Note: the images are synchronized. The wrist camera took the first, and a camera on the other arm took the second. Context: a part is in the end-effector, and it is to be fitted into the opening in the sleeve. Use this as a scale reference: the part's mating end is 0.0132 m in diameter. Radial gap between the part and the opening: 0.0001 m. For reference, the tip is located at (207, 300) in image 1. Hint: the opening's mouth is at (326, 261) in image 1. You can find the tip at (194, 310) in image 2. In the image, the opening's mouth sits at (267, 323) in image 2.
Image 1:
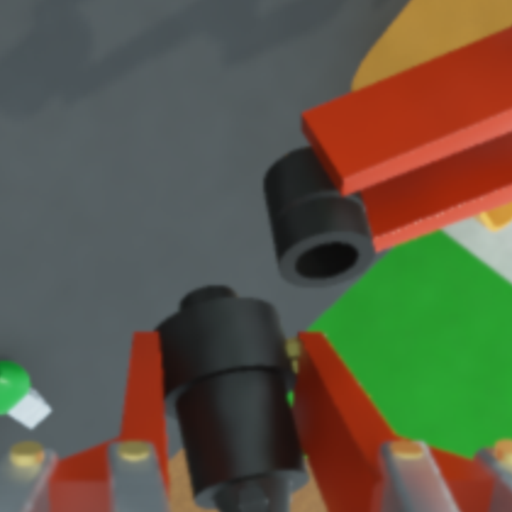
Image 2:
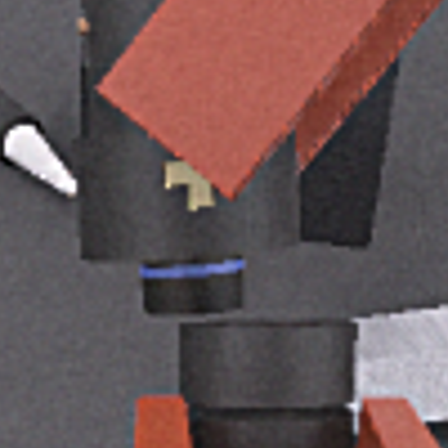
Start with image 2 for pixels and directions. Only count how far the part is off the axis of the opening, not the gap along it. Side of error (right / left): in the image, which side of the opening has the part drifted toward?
Left

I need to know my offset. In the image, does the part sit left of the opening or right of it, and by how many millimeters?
Left of it, 8.8 mm

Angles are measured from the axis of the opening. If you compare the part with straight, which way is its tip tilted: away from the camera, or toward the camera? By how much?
Away from the camera, 5 degrees

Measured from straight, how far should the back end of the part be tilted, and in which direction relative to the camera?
5°, away from the camera

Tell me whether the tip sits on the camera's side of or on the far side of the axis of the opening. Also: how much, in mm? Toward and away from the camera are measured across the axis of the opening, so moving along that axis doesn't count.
far side, 25.3 mm

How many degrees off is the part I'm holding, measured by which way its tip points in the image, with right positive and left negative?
3°

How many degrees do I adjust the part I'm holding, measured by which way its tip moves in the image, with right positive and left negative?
-3°

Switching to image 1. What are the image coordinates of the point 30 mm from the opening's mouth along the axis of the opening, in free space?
(355, 388)

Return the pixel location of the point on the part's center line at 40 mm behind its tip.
(247, 472)

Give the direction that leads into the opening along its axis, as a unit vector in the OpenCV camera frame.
[-0.09, -0.88, 0.46]

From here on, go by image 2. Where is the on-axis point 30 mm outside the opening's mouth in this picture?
(267, 53)

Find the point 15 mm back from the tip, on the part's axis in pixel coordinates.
(187, 193)

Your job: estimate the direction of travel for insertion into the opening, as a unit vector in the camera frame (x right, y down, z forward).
[0.01, 0.99, 0.13]

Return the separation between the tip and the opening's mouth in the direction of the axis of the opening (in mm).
0.8 mm

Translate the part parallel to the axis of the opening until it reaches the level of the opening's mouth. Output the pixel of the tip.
(194, 316)

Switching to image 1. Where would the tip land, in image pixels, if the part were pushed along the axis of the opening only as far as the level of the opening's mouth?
(207, 297)

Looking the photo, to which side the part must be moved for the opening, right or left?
Right

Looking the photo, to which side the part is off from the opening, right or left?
Left

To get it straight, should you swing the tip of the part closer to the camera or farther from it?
farther
